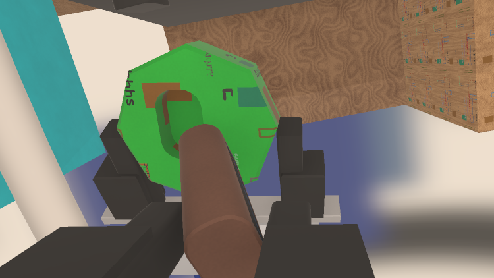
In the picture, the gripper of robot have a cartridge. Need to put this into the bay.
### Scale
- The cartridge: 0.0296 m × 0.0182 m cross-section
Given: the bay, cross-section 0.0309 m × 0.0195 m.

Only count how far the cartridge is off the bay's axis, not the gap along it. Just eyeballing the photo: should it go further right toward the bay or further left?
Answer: It should go further left.
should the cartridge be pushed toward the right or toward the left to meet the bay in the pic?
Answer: toward the left
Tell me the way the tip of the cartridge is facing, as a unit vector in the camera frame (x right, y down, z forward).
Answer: [-0.31, -0.44, 0.84]
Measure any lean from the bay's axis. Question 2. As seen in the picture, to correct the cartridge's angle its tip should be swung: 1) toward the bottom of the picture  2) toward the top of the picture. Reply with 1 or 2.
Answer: 1
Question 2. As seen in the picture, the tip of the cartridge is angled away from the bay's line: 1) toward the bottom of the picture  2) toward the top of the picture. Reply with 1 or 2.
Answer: 2
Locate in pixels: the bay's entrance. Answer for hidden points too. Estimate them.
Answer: (181, 125)
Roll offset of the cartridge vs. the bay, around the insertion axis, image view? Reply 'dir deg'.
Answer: ccw 18.7
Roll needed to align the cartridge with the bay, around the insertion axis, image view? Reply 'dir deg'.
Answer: cw 18.7
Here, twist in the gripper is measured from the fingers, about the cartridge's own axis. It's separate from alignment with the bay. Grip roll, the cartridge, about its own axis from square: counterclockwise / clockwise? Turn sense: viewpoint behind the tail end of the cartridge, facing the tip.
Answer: Counterclockwise
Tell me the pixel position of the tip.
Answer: (209, 156)
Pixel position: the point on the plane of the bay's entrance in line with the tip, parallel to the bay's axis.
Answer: (213, 150)
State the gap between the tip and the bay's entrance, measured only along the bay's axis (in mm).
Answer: 7.5
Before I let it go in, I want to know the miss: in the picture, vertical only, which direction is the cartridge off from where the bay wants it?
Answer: Down
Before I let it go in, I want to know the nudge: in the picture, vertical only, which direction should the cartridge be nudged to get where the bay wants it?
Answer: Up
